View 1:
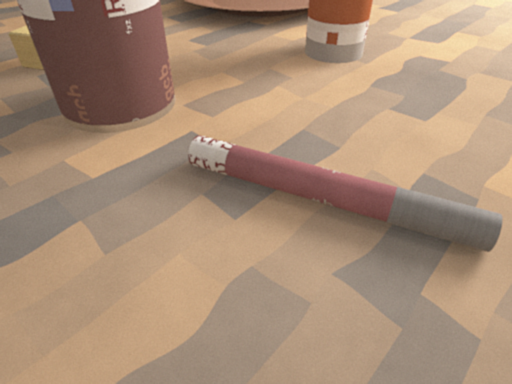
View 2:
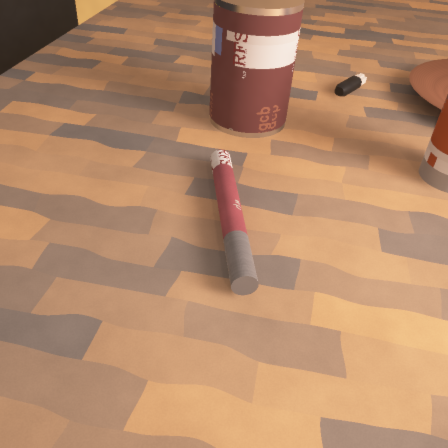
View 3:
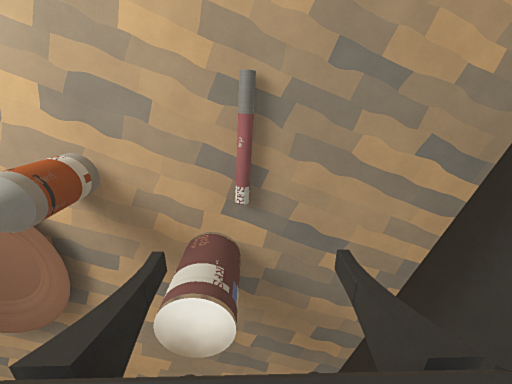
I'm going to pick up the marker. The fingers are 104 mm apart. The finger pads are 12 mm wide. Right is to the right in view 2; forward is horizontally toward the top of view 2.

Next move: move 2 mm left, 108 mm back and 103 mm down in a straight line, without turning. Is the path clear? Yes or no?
Yes
